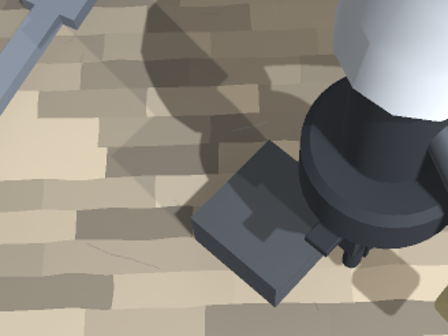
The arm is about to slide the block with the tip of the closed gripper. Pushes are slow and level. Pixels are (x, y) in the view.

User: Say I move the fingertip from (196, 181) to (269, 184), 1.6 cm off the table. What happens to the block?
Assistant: It slides, and turns clockwise by about 20° (seen from above).
